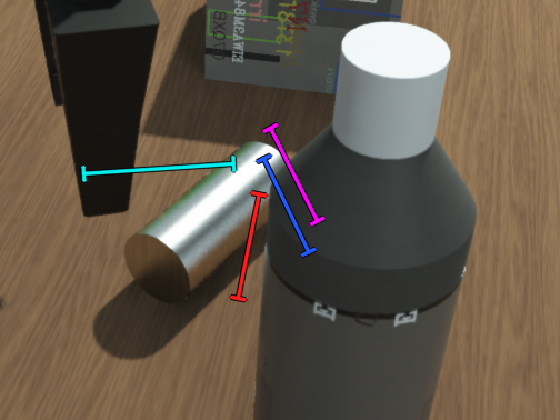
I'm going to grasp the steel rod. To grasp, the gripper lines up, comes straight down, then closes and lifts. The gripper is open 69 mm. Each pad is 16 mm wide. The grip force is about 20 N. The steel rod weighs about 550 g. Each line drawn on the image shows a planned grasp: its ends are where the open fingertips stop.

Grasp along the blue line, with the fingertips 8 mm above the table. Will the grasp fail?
Yes
